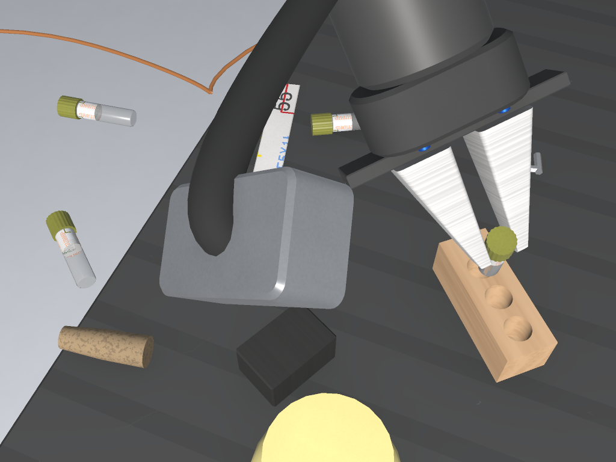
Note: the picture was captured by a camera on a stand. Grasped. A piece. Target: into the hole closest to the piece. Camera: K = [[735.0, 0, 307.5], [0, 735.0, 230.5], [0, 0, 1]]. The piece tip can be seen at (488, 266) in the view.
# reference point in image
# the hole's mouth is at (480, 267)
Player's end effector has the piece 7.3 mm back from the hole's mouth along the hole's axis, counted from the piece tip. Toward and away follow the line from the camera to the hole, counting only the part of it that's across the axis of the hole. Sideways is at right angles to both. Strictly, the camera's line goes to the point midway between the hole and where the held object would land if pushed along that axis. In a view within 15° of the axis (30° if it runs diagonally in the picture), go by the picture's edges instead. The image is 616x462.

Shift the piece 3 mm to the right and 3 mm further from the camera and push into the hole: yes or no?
No. That move goes the wrong way. Swing the piece's rear end 19.7 deg further from the camera, pivoting on its bottom. Shift the piece 3 mm to the left and 3 mm further from the camera. Then guide it straight in.
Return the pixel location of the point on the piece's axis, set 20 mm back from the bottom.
(494, 255)
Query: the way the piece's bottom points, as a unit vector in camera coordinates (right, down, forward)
[0.12, 0.28, 0.95]
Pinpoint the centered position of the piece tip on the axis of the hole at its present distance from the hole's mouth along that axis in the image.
(483, 258)
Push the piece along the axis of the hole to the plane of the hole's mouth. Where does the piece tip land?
(485, 274)
